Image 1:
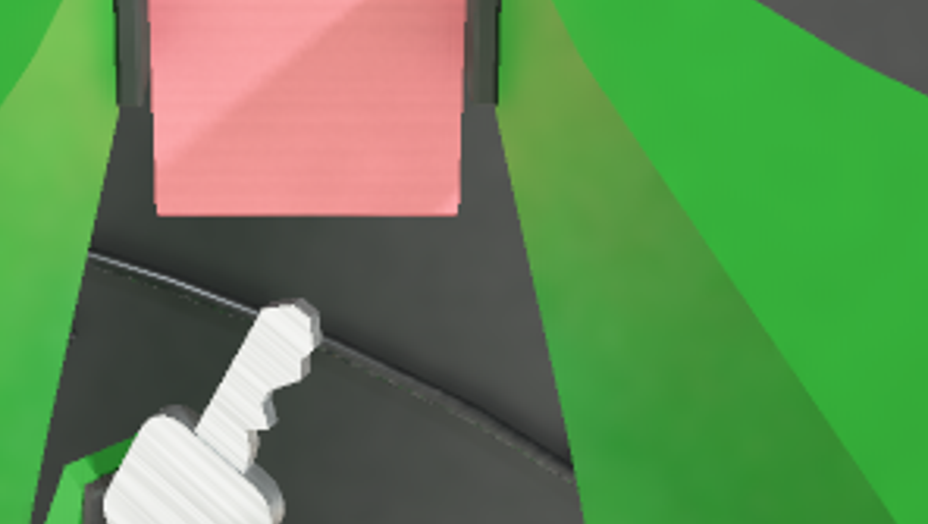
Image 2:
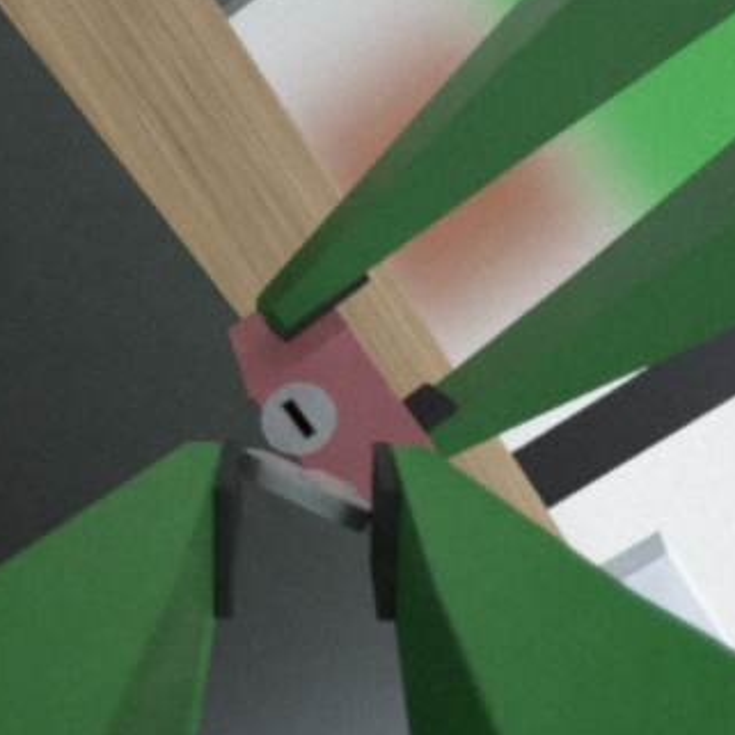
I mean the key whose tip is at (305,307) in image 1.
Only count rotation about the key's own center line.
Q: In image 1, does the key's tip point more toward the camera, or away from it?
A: toward

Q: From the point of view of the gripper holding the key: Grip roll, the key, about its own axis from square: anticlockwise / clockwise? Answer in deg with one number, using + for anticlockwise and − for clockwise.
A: -25

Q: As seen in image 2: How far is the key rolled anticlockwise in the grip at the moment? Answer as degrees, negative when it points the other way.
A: -25

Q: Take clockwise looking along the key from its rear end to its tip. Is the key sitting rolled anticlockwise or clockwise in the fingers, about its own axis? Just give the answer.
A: clockwise
